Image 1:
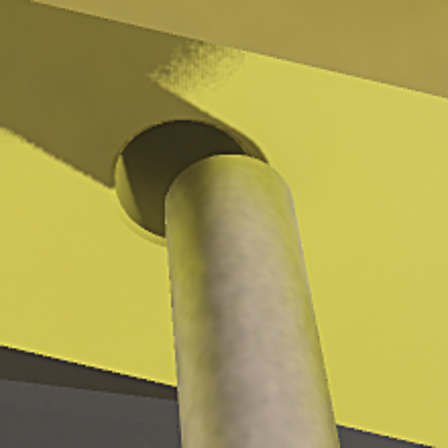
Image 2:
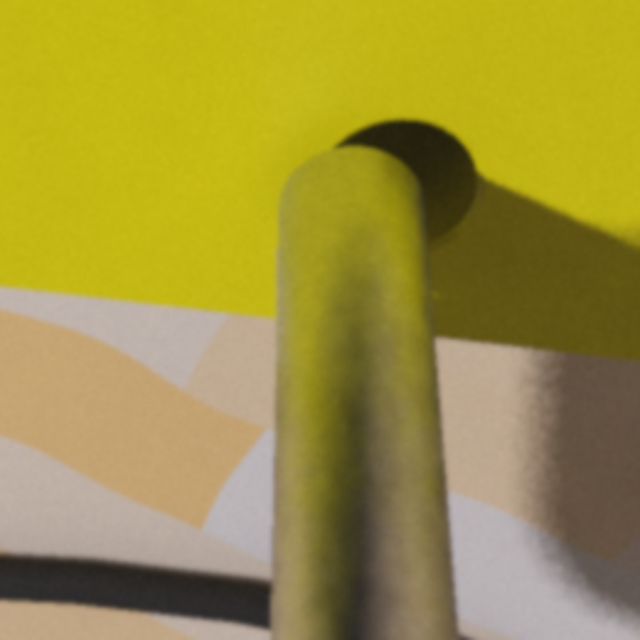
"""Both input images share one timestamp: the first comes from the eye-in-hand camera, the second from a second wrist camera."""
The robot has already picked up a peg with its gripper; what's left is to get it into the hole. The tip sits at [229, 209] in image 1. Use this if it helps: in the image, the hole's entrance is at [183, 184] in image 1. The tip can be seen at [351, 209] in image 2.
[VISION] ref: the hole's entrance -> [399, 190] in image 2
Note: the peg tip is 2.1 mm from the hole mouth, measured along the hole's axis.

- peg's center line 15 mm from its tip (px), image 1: [249, 366]
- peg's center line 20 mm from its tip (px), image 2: [358, 431]
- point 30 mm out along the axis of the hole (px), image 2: [440, 556]
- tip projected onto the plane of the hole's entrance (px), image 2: [349, 188]
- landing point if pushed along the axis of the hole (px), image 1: [227, 191]
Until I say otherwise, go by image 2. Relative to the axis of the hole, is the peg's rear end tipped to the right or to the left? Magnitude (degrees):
2 degrees left
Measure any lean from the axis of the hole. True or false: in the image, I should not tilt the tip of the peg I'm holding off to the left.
False
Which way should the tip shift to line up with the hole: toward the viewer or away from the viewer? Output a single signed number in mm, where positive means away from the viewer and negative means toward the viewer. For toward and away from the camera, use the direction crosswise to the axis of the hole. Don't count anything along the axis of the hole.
+0.6
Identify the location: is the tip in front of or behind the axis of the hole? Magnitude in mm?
0.6 mm in front
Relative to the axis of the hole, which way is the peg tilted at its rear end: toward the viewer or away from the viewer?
toward
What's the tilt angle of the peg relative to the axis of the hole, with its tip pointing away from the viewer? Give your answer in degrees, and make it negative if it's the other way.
+2
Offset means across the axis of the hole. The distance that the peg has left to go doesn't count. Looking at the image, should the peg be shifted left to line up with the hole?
No
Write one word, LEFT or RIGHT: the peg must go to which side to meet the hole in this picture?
RIGHT
